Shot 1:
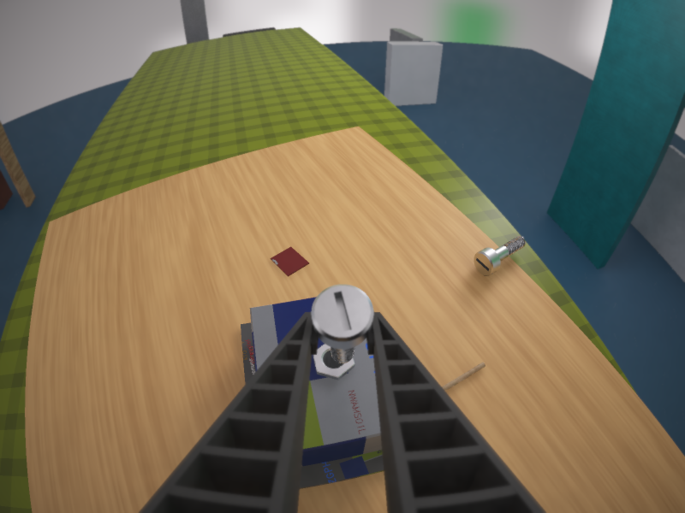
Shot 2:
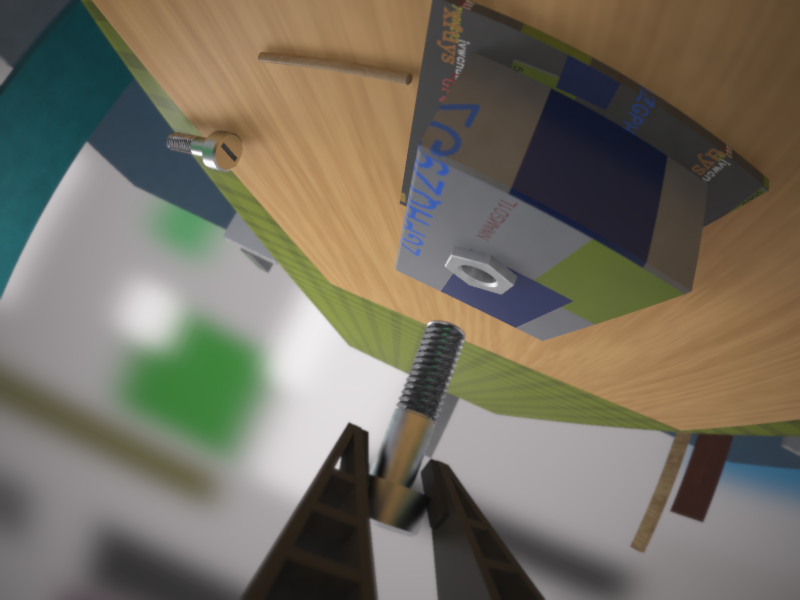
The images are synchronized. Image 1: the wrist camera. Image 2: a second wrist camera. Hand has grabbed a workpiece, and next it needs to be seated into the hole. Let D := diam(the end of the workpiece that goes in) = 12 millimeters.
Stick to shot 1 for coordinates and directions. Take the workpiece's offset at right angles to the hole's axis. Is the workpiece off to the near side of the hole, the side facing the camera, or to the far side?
near

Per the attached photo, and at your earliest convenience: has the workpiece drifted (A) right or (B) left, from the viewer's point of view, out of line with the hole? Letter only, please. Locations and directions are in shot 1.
A

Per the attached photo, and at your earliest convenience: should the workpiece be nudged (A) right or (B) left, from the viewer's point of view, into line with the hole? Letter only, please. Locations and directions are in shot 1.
B

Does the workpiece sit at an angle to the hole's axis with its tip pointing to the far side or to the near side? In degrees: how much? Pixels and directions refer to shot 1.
14° to the far side

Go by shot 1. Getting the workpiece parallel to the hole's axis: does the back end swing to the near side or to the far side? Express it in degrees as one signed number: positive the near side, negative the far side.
-14
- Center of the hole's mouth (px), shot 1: (333, 358)
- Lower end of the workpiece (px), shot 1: (342, 352)
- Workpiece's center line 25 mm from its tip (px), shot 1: (342, 337)
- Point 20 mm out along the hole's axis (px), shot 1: (332, 339)
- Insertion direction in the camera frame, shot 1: [0.00, 0.70, 0.71]
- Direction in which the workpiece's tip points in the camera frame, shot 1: [0.00, 0.51, 0.86]
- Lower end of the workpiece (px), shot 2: (446, 330)
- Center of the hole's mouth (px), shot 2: (477, 276)
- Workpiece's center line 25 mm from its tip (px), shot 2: (417, 410)
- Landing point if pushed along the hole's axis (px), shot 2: (476, 263)
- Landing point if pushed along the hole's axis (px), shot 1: (342, 372)

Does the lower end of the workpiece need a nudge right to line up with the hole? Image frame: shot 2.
Yes

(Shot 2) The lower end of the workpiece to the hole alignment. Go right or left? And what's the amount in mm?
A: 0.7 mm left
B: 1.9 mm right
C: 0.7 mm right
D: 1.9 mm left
B

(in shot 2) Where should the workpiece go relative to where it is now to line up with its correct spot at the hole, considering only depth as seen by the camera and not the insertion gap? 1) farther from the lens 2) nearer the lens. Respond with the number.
1

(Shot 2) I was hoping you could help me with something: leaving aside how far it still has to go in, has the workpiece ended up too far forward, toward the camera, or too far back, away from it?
forward
